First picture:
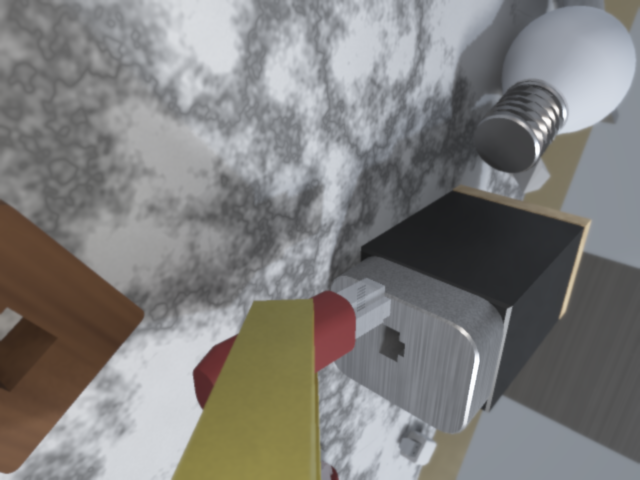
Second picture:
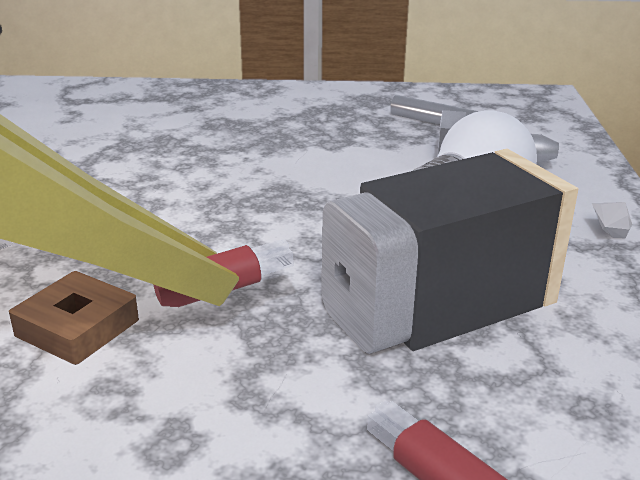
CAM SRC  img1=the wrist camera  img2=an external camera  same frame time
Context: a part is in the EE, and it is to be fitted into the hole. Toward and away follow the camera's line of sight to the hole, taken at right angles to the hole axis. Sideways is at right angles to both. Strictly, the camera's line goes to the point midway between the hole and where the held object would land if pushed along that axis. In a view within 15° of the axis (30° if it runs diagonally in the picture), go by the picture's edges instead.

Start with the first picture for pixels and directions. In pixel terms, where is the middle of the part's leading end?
(375, 299)
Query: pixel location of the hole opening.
(389, 342)
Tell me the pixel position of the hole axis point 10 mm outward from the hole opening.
(370, 358)
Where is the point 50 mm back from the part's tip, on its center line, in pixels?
(227, 382)
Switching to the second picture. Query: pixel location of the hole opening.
(342, 277)
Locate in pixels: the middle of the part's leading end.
(288, 252)
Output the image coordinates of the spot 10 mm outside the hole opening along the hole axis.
(319, 283)
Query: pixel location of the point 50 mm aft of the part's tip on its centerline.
(170, 288)
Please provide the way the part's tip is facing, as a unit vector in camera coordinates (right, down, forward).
[0.90, -0.27, 0.33]
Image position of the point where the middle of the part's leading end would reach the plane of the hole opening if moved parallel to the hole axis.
(313, 245)
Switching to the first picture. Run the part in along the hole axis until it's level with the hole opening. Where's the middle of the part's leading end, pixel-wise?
(399, 281)
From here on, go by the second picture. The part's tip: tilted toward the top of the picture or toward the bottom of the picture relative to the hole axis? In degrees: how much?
Up, 2°
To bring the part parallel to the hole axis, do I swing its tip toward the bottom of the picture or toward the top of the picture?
Down
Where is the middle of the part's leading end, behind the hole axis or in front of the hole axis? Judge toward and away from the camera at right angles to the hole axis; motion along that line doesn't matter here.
Behind
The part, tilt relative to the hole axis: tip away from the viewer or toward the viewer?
Toward
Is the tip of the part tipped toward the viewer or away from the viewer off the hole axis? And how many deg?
Toward, 5°
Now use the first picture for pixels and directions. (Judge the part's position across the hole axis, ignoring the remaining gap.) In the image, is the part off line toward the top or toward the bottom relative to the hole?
Toward the top
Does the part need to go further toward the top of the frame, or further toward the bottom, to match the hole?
Further toward the bottom
